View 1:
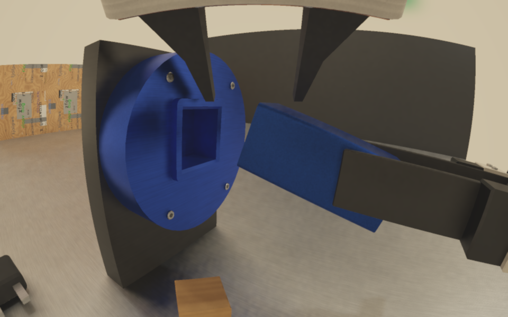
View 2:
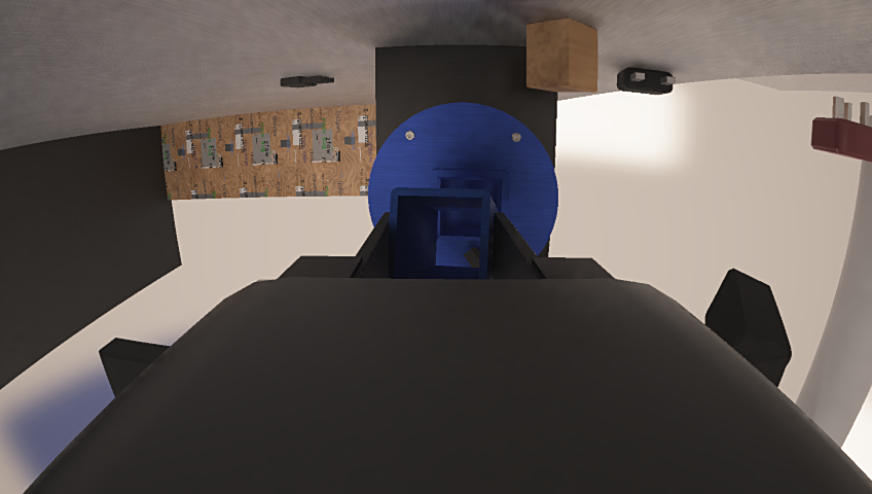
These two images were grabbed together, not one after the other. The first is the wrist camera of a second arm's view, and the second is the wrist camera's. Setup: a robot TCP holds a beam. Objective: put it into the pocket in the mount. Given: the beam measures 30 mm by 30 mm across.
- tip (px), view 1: (259, 132)
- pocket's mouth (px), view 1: (203, 137)
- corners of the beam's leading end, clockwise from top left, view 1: (258, 102), (279, 103), (260, 154), (235, 167)
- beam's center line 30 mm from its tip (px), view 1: (317, 158)
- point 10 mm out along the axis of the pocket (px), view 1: (218, 139)
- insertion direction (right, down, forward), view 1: [-0.89, -0.17, 0.42]
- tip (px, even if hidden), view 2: (464, 239)
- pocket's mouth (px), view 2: (469, 209)
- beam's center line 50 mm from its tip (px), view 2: (446, 239)
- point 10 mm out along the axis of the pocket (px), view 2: (468, 213)
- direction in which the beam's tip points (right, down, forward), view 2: [0.19, -0.02, 0.98]
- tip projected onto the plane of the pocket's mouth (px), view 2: (467, 221)
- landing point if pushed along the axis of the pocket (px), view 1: (204, 125)
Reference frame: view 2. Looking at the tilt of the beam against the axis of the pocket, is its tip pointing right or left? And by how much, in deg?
right, 4°
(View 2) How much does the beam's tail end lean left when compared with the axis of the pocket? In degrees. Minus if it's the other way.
4
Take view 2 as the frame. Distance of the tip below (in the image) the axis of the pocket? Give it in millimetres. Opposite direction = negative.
6.5
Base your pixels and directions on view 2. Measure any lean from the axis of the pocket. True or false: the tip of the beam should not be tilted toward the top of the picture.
False
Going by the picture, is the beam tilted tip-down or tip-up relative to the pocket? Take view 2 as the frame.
tip-down
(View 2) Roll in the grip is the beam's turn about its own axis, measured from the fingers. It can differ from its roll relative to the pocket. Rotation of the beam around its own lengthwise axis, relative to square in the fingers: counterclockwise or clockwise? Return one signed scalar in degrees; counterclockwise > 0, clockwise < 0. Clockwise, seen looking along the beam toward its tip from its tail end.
-2
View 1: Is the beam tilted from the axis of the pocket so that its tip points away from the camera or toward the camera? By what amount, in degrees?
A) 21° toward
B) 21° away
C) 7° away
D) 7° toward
D
